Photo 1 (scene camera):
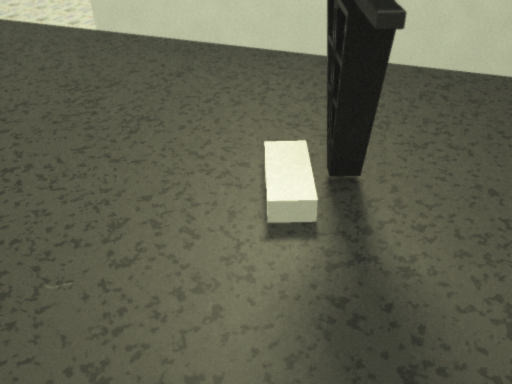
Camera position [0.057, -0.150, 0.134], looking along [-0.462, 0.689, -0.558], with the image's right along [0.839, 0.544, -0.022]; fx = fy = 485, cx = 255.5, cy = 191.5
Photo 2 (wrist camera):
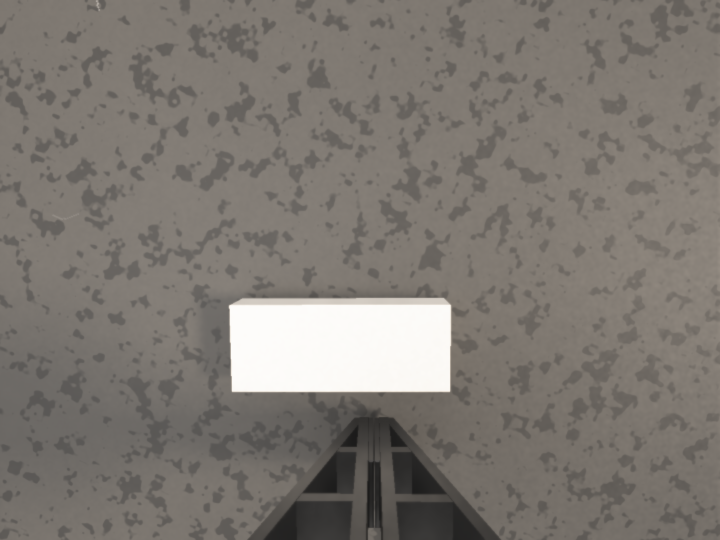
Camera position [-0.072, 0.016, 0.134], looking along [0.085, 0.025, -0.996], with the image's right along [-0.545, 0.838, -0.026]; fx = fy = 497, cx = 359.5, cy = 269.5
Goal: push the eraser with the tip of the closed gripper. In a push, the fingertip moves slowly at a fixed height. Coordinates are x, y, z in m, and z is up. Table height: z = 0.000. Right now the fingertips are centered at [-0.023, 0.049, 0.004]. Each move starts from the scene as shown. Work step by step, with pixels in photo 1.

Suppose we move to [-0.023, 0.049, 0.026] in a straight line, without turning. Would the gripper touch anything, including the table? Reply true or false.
Path of the gripper's tip: [343, 170] to [346, 132]
Height above the table: 0.004 m to 0.026 m
Nothing is in the way.
Answer: false

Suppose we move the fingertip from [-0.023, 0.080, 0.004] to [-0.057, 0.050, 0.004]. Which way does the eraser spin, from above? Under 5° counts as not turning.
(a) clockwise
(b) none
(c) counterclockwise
Center of mass: [288, 178]
Path: [366, 145] to [287, 153]
Looking along the push, its line passes 0.028 m right of the center of mass.
Pushing on the right turns it counterclockwise.
Answer: c

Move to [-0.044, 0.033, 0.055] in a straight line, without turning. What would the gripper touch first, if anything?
Path of the gripper's tip: [343, 170] to [295, 75]
Height above the table: 0.004 m to 0.055 m
Nothing is in the way.
Answer: Nothing

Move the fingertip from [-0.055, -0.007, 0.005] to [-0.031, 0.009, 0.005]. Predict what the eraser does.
Center of mass: [288, 178]
Path: [227, 205] to [290, 204]
Looking along the push, its line passes 0.020 m right of the center of mass.
Pushing on the right turns it counterclockwise.
Answer: It slides, and turns counterclockwise by about 30° (seen from above).

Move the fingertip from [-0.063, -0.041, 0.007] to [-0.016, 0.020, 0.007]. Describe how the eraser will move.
Center of mass: [288, 178]
Path: [162, 236] to [330, 198]
Looking along the push, its line passes 0.024 m right of the center of mass.
Pushing on the right turns it counterclockwise.
Answer: It slides, and turns counterclockwise by about 55° (seen from above).
